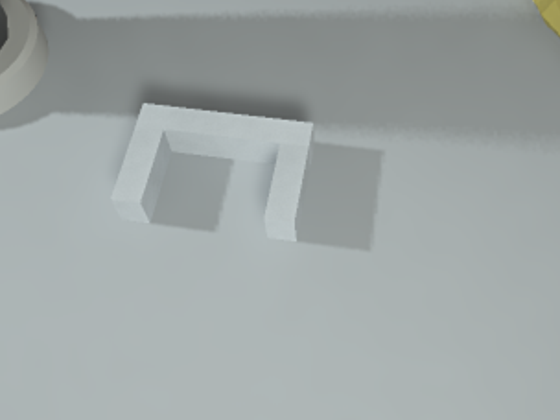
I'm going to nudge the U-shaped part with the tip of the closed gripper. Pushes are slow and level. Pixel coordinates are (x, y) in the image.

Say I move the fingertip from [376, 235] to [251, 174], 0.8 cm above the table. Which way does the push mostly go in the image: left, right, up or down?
left

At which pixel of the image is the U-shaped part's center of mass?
[221, 158]

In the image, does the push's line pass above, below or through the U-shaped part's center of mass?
Through it

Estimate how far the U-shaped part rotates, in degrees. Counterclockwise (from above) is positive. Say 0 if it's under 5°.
0
